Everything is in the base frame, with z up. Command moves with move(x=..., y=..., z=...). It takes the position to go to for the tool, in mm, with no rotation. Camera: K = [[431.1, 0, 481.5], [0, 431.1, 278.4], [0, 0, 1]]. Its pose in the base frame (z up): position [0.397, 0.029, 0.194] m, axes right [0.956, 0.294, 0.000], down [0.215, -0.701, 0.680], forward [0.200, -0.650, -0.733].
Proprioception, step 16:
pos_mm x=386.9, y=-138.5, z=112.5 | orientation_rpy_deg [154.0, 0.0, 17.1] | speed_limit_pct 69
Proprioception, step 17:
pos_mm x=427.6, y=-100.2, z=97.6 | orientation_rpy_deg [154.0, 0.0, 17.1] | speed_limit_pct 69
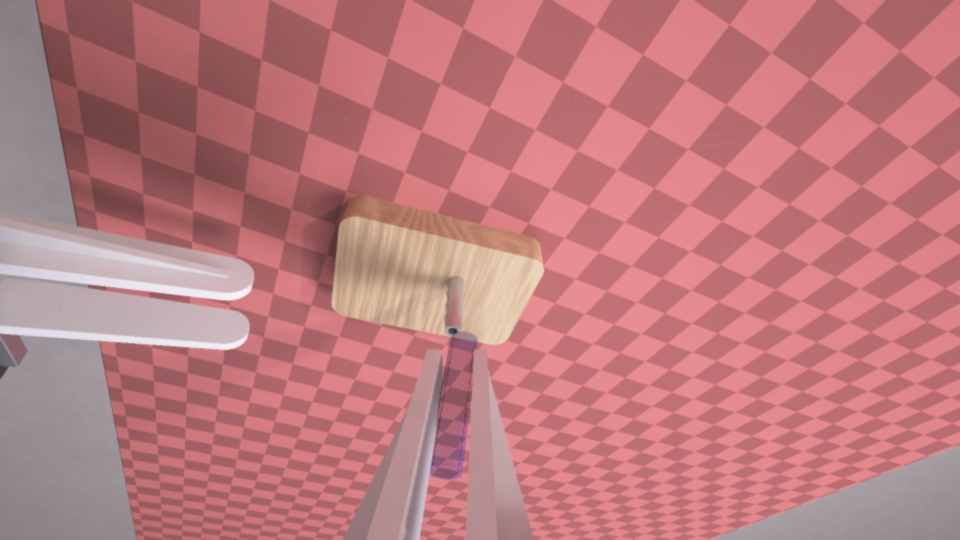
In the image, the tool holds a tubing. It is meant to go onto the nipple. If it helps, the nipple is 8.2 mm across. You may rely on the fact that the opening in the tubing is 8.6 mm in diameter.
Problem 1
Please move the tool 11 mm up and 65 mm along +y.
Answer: move(x=427.6, y=-35.2, z=108.6)
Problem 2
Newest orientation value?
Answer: [154.0, 0.0, 17.1]
